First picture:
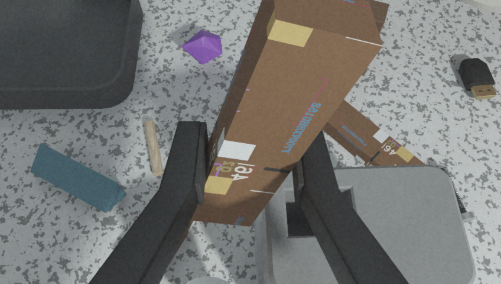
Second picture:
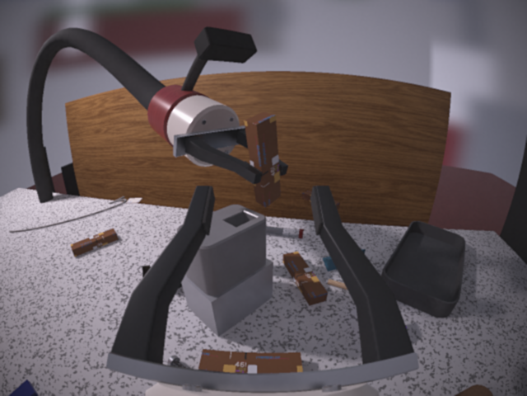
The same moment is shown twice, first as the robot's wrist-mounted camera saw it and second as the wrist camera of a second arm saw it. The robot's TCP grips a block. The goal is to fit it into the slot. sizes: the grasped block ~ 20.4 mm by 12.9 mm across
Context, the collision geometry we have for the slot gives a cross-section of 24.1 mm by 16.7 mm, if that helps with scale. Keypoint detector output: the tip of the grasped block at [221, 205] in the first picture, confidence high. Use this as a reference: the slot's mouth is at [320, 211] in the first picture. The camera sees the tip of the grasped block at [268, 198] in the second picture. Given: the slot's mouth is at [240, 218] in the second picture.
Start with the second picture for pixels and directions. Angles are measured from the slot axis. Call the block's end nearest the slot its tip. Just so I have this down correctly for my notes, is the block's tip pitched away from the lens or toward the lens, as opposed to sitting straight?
Away
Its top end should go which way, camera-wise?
Away from the camera.
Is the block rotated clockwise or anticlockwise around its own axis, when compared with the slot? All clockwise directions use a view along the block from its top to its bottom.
clockwise
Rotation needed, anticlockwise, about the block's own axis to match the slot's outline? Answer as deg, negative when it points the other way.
2
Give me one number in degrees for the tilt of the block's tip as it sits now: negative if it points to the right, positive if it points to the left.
-6°
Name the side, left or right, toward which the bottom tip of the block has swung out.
right
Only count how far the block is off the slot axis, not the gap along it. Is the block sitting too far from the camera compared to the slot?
Yes
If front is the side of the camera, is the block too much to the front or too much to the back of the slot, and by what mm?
Too much to the back, 23.9 mm.
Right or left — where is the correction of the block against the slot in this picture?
Left
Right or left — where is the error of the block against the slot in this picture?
Right
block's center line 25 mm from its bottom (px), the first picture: [241, 167]
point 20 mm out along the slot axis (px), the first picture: [330, 192]
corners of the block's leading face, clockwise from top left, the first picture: [192, 185], [249, 192], [250, 226], [189, 220]
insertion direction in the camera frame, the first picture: [0.00, 0.44, 0.90]
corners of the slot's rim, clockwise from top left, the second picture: [223, 219], [244, 211], [257, 216], [236, 226]
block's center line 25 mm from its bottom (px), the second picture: [266, 177]
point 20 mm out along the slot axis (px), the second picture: [239, 196]
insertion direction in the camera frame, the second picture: [0.00, 0.92, 0.39]
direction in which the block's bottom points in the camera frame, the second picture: [0.09, 0.74, 0.66]
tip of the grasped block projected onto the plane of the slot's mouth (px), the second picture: [268, 206]
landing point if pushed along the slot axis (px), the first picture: [222, 212]
